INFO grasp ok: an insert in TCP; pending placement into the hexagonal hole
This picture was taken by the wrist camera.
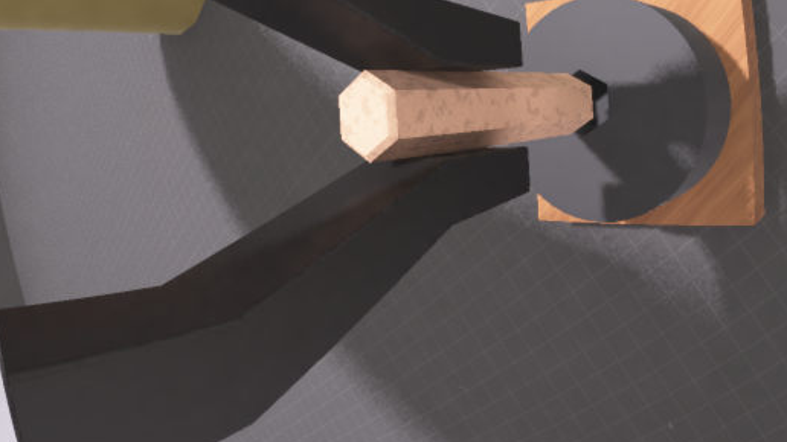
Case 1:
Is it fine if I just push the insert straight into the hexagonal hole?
Yes. It's lined up and straight, so push it straight in.
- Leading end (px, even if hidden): (570, 103)
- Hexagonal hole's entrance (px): (581, 102)
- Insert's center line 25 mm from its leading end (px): (509, 107)
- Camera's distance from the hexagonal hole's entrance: 14.9 cm
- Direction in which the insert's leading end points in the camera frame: [0.67, 0.01, 0.74]
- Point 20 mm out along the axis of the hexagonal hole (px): (538, 105)
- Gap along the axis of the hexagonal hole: 0.56 cm
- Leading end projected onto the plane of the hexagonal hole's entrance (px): (581, 102)
